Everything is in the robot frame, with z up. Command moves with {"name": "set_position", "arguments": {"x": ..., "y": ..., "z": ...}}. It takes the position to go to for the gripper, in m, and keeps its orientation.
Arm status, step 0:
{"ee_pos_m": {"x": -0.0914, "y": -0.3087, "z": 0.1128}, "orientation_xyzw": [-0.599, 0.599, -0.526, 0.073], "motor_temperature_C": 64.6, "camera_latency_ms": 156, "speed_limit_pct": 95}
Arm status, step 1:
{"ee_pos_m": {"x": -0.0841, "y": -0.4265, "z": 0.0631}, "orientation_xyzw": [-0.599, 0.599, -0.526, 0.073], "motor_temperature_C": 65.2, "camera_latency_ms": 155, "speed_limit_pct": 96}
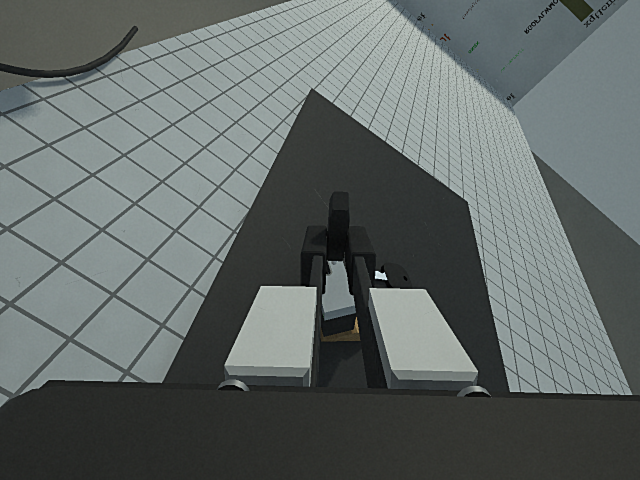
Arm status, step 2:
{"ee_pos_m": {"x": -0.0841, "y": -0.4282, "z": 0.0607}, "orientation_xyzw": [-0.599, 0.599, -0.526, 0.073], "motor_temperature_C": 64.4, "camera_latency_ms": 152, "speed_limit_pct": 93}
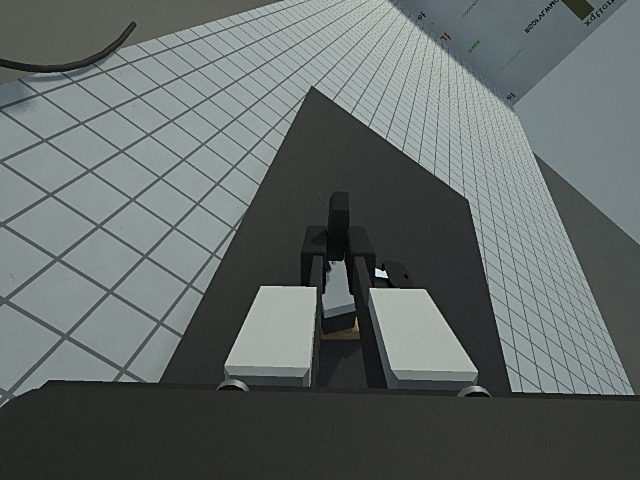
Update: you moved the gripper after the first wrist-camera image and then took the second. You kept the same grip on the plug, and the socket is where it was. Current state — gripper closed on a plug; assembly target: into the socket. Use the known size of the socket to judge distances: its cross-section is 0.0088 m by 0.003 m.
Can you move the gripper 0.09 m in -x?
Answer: {"name": "set_position", "arguments": {"x": -0.1741, "y": -0.4282, "z": 0.0607}}
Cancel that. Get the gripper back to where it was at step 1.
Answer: {"name": "set_position", "arguments": {"x": -0.0841, "y": -0.4265, "z": 0.0631}}
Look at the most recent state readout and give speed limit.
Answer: 93%
